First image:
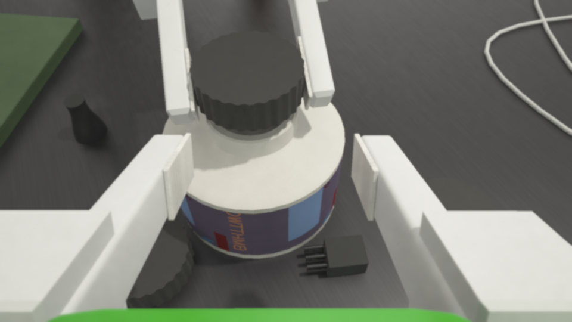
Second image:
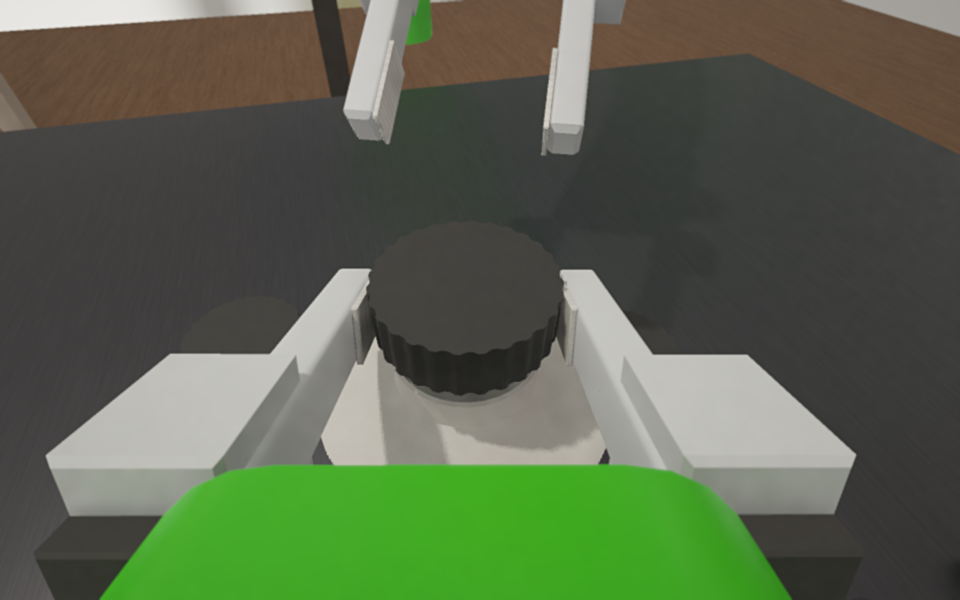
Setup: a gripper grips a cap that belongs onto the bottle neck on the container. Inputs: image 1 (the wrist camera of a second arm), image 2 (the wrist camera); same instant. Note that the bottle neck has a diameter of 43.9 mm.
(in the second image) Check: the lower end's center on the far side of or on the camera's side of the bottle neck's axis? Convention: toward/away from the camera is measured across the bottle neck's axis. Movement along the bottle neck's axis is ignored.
camera's side
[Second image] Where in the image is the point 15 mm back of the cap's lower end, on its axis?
[465, 279]
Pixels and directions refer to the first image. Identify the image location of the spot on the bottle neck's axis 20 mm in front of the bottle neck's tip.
[248, 73]
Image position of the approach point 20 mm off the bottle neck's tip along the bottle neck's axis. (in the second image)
[465, 289]
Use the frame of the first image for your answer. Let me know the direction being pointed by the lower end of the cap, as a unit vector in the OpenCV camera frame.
[0.00, 0.62, 0.79]
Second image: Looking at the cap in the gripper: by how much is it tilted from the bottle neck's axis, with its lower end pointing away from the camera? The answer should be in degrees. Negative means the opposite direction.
0
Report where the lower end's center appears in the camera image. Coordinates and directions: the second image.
[466, 319]
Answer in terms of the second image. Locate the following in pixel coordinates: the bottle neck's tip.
[466, 339]
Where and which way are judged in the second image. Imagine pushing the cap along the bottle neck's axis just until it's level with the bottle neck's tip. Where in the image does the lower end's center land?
[466, 341]
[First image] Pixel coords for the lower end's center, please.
[249, 91]
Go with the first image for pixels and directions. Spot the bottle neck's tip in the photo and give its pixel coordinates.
[251, 107]
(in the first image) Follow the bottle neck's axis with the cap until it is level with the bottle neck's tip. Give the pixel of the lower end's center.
[251, 106]
